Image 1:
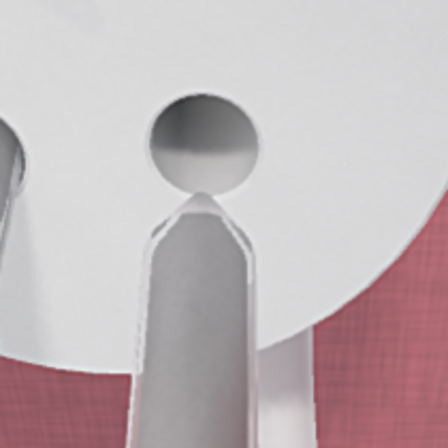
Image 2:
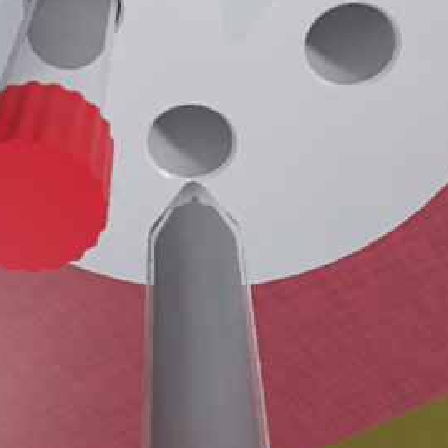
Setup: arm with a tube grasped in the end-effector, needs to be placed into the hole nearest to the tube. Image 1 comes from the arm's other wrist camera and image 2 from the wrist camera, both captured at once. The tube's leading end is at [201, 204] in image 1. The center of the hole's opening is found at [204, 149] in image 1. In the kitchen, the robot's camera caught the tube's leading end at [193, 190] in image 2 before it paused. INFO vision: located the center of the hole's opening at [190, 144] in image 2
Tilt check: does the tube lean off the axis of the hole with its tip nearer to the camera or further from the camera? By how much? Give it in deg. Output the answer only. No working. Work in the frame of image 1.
0 degrees
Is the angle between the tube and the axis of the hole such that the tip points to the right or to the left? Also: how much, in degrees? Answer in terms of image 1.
0 degrees
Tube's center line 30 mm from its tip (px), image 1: [195, 384]
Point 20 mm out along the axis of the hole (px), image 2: [194, 233]
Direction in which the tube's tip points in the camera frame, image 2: [0.00, -0.42, 0.91]
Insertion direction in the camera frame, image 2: [0.00, -0.42, 0.91]
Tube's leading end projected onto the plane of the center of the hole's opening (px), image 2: [190, 143]
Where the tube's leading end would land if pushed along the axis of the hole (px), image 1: [203, 148]
